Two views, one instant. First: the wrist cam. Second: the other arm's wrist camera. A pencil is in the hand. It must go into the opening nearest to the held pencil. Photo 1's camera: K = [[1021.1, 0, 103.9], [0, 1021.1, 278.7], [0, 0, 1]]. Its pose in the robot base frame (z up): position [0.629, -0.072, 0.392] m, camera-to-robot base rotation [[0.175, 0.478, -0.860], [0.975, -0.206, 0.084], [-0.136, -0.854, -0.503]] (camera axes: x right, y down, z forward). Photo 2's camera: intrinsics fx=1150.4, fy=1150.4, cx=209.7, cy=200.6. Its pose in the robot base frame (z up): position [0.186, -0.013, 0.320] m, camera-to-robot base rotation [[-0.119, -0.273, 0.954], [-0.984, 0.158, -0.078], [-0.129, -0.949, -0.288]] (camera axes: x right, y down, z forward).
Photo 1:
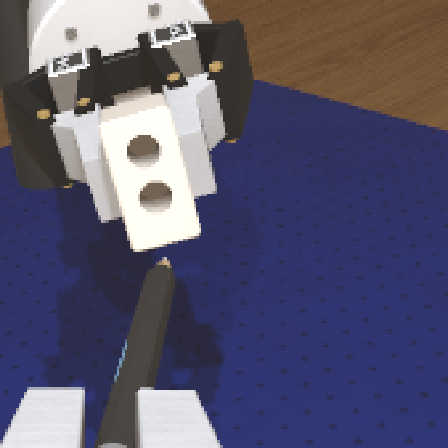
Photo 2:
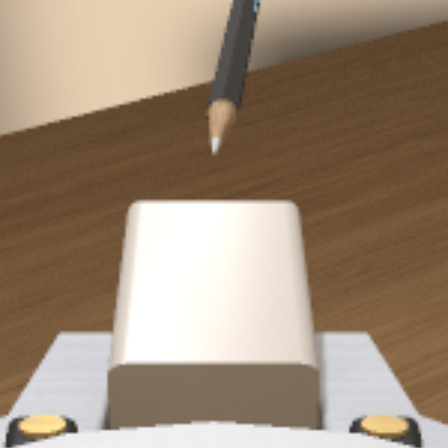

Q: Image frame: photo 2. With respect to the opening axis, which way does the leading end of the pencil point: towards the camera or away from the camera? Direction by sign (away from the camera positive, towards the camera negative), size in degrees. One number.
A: 2
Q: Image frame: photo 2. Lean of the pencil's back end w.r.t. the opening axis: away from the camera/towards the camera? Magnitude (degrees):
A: 2° towards
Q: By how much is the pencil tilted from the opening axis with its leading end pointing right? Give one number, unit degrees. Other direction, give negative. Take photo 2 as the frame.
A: -6
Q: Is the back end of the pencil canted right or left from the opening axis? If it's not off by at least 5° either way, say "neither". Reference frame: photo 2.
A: right
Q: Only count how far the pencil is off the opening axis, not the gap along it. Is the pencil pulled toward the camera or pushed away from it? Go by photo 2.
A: pushed
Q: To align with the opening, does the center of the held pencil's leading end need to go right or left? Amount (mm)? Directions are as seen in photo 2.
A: 0.5 mm left
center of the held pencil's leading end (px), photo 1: (166, 258)
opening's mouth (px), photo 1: (156, 197)
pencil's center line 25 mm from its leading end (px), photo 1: (158, 287)
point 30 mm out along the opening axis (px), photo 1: (160, 219)
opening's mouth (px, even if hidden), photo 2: (211, 359)
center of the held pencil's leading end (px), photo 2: (214, 153)
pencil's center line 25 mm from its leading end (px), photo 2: (226, 94)
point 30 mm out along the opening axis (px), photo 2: (211, 247)
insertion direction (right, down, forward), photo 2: [0.00, 0.51, -0.86]
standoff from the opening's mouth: 66.5 mm
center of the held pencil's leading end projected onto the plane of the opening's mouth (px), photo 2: (214, 366)
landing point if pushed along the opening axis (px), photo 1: (155, 201)
